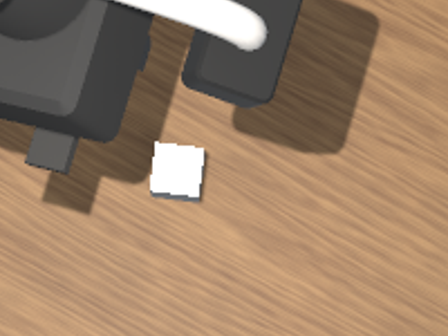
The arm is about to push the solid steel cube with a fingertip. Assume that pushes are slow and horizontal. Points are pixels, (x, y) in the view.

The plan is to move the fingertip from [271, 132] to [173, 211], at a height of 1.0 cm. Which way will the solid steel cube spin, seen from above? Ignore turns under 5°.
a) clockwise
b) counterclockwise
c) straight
a

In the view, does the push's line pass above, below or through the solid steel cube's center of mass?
Below it

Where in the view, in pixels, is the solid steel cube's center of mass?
[177, 173]

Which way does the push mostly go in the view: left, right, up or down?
left
